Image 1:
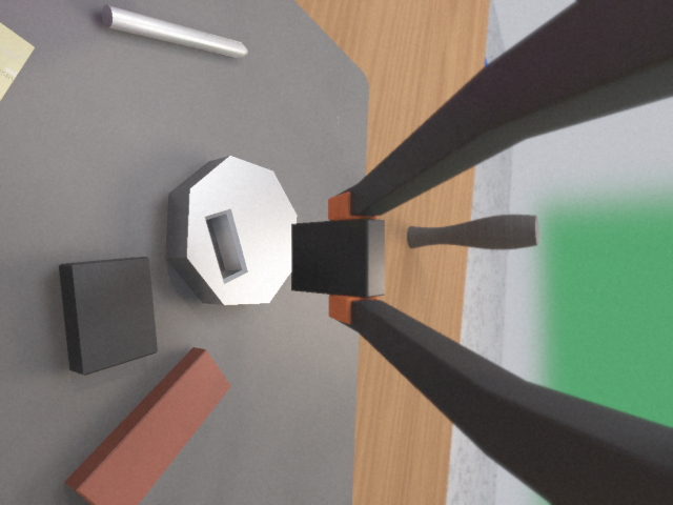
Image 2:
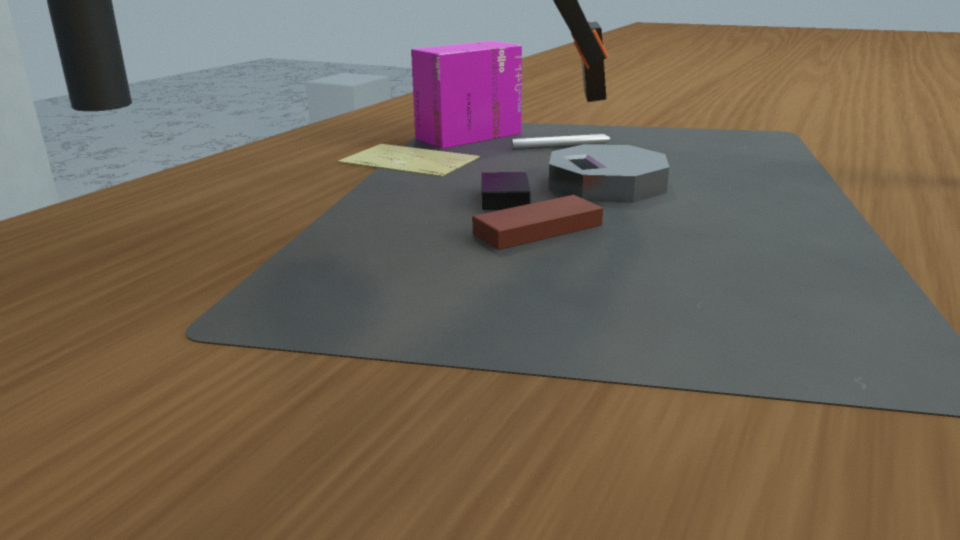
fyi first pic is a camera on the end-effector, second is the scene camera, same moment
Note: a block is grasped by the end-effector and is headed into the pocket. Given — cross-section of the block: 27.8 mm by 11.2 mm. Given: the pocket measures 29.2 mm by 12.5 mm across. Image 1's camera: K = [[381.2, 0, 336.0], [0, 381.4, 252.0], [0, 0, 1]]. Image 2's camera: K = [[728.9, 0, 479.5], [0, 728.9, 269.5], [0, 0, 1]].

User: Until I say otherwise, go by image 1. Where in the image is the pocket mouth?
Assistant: [227, 246]

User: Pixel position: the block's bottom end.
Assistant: [299, 257]

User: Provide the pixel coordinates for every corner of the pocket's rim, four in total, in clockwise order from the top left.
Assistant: [208, 219], [229, 213], [244, 270], [225, 279]

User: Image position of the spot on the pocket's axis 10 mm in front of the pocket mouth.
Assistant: [241, 245]

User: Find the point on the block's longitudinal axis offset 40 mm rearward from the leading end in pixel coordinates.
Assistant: [376, 257]

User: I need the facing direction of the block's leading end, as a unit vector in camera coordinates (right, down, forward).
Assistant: [-0.75, 0.00, 0.66]

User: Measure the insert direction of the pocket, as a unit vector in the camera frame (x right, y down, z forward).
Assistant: [-0.83, 0.03, 0.56]

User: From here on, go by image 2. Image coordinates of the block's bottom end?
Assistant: [595, 96]

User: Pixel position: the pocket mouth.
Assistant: [584, 161]

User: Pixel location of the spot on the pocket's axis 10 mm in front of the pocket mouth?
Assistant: [585, 145]

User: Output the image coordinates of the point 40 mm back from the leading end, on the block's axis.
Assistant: [589, 25]

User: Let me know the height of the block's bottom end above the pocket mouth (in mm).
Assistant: 41 mm

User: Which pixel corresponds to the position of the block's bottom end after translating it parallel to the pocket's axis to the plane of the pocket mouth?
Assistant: [591, 164]

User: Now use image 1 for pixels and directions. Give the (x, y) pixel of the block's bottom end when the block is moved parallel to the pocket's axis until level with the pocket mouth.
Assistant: [234, 259]

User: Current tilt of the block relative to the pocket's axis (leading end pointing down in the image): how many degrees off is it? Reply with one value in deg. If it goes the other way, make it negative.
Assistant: -1

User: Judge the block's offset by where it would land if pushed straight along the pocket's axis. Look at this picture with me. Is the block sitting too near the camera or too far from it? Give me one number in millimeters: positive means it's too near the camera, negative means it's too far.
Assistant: -4 mm

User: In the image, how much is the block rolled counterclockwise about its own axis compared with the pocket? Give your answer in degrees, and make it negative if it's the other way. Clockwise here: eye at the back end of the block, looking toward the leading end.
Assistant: -18

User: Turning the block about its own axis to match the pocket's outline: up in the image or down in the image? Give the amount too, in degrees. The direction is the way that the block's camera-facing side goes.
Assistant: down, 18°

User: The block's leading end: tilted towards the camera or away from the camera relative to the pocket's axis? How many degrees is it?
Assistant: away, 7°

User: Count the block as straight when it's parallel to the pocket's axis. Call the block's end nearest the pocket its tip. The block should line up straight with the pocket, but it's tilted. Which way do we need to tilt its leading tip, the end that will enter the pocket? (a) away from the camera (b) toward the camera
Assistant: b
